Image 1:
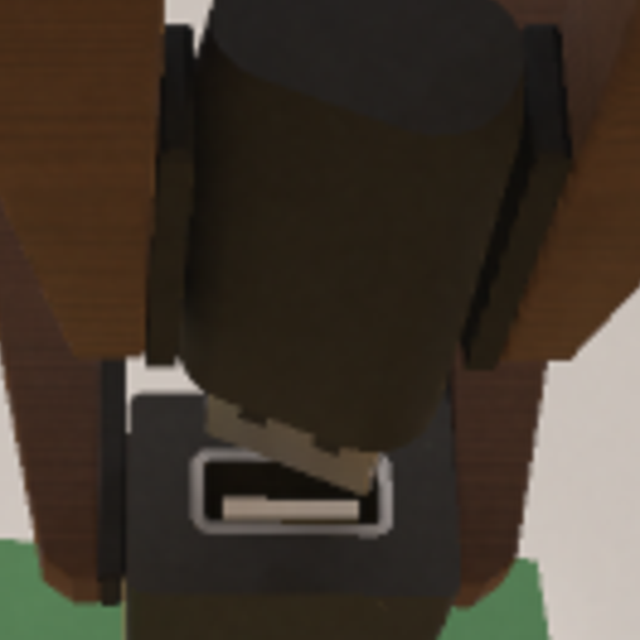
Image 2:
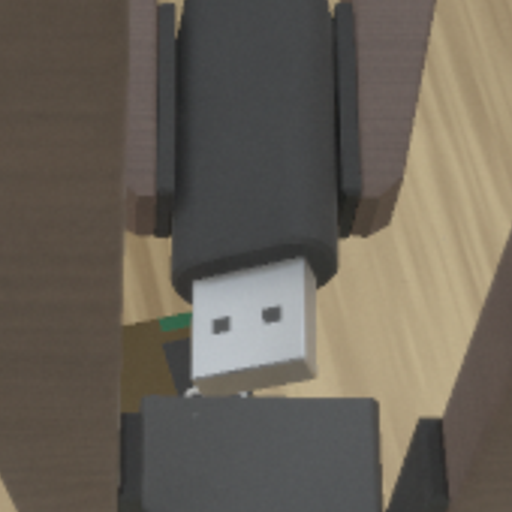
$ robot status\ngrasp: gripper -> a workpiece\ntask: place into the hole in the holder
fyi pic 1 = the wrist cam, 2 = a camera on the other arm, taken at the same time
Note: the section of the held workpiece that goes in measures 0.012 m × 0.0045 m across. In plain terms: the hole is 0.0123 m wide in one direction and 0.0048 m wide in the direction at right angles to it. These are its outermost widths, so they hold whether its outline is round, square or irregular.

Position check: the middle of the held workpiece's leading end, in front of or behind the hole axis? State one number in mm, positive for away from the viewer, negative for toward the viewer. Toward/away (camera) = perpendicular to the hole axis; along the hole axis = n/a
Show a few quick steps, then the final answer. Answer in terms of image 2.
Image 2: tip at [253, 380], hole at [251, 434]
Image 1: tip at [296, 438], hole at [291, 492]
Let g be the gap along the axis, d the offset away from image 2's camera, and s the offset to the right in image 2
s ≈ 0.3 mm
In image 2 it looks 5.4 mm out along the axis: 0.88 g - 0.47 d = 5.4
In image 1 it looks 3.7 mm out along the axis: 0.4 g - 0.91 d - 0.1 s = 3.7
Solving: g = 5.2 mm, d = -1.8 mm
Answer: -1.8
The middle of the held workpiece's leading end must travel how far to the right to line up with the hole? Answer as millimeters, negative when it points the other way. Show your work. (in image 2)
Tip at [253, 380], hole at [251, 434]
Gap along the axis ≈ 5.2 mm
Pushed straight in, it lands at [254, 426]
Its miss has a component of 2.7 px to the right
Scale that way ≈ 10.06 px/mm
Offset = 2.7 / 10.06 = 0.3 mm
Answer: -0.3
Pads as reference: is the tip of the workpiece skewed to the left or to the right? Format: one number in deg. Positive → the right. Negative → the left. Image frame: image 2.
-1
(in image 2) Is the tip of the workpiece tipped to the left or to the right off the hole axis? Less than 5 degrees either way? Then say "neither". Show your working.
Tip at [253, 380]
30 mm back along its center line: [253, 136]
If it were straight, that would be at [249, 136]
The difference has a component of 3.7 px to the right
At about 9.37 px/mm, that's 3.7 / 9.37 = 0.4 mm
Its tail end leans asin(0.4 / 30) = 1° that way, so its tip points to the left
Answer: neither
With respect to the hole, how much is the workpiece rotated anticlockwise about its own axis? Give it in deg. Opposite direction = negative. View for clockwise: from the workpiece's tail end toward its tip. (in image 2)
-24
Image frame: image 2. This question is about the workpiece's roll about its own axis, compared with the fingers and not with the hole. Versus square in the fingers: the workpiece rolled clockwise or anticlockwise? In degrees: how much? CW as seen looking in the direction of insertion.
clockwise, 24 degrees
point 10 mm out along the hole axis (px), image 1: [304, 433]
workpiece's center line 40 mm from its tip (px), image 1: [349, 131]
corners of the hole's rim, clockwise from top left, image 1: [203, 460], [378, 461], [381, 524], [204, 522]
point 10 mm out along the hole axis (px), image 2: [250, 348]
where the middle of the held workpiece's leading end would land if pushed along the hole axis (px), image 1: [289, 468]
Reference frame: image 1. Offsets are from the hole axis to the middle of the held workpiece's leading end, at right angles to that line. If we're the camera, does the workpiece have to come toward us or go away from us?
toward us
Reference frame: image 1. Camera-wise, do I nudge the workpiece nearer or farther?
nearer
